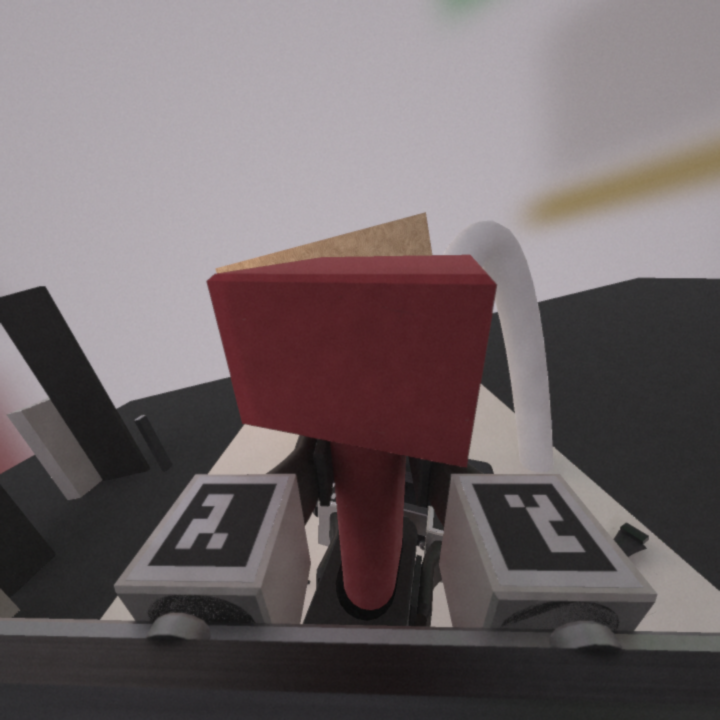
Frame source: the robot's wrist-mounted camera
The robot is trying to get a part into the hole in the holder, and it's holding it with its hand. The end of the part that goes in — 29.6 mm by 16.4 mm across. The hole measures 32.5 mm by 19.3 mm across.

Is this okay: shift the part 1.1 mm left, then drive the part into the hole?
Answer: Yes. It's already straight, so go ahead.

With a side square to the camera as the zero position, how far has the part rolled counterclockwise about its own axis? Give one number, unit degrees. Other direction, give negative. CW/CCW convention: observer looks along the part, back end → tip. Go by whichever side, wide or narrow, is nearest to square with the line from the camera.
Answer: -16

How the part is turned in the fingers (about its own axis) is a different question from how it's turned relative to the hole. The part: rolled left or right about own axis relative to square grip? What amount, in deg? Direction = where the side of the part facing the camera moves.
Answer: Left, 16°

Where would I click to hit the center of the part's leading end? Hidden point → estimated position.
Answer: (374, 558)

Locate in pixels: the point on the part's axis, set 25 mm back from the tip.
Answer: (373, 507)

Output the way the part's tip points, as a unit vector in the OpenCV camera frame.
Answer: [0.03, 0.91, 0.40]

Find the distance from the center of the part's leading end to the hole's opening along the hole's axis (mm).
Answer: 0.8 mm

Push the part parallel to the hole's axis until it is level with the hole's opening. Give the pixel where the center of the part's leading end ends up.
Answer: (374, 559)

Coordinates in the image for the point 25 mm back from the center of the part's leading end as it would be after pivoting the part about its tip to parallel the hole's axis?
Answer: (373, 507)
